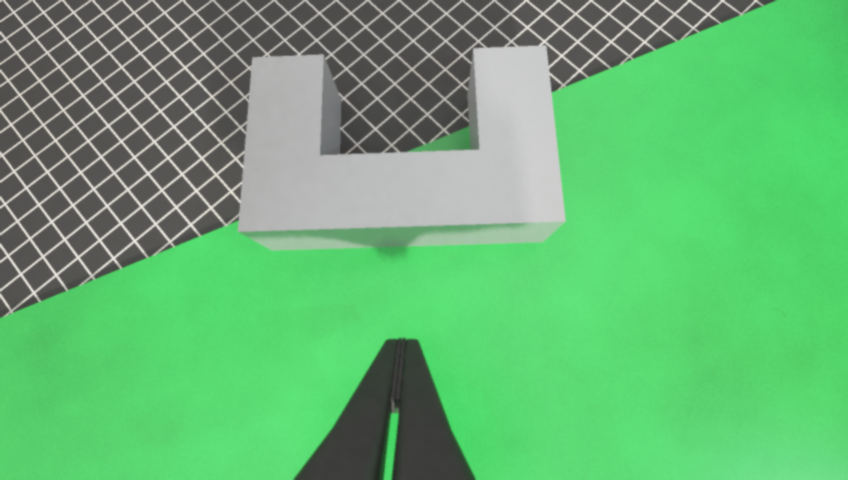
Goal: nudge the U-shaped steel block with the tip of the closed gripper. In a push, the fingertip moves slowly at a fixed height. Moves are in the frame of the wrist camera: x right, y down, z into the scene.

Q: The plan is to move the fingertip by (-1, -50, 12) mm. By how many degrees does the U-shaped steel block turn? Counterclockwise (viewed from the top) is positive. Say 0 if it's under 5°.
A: 0

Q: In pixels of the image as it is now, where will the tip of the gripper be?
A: (401, 183)
